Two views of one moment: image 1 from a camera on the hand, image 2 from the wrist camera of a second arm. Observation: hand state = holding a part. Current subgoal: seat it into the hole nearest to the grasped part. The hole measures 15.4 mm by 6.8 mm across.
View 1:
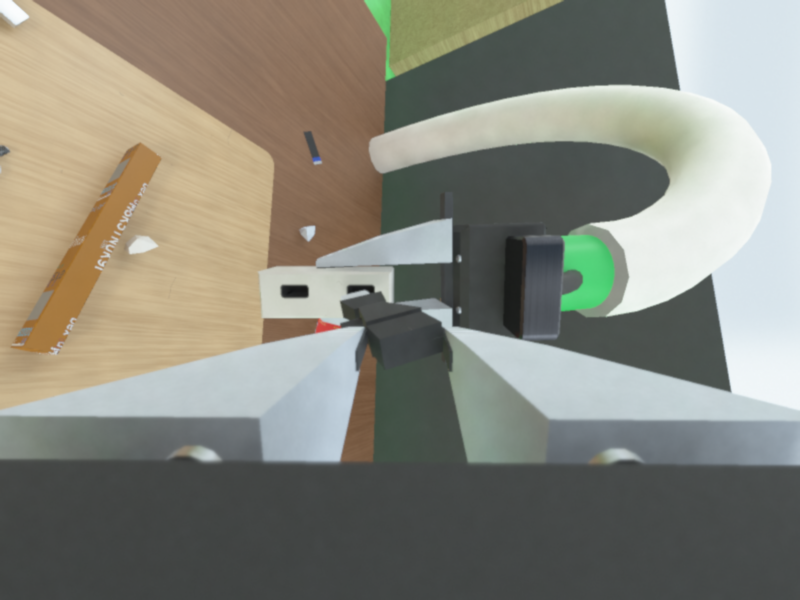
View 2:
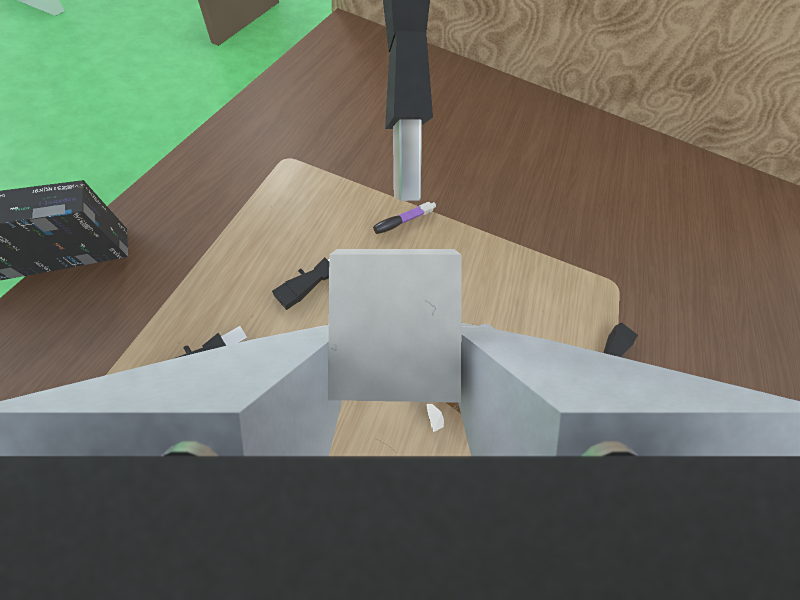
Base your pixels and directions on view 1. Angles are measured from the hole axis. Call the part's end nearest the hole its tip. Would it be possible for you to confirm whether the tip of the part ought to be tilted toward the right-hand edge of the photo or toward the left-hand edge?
It ought to be tilted toward the right-hand edge.
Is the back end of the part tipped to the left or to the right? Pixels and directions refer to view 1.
right
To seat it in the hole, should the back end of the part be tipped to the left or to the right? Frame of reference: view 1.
left
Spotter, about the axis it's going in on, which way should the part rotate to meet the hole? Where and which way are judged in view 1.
Clockwise
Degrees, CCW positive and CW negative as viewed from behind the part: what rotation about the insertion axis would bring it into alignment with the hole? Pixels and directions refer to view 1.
-9.5°
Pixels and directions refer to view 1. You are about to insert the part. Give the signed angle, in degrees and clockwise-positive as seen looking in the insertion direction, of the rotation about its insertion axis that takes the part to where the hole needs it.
+9.5°
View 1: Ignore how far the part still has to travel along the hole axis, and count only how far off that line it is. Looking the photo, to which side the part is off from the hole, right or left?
Left
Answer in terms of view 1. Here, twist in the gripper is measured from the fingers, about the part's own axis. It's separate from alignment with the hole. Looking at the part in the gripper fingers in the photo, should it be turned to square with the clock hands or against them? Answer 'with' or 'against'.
with
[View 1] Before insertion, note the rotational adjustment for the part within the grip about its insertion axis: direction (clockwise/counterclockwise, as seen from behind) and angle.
Clockwise, 9.5°
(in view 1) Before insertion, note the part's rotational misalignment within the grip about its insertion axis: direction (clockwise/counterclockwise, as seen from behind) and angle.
Counterclockwise, 9.5°
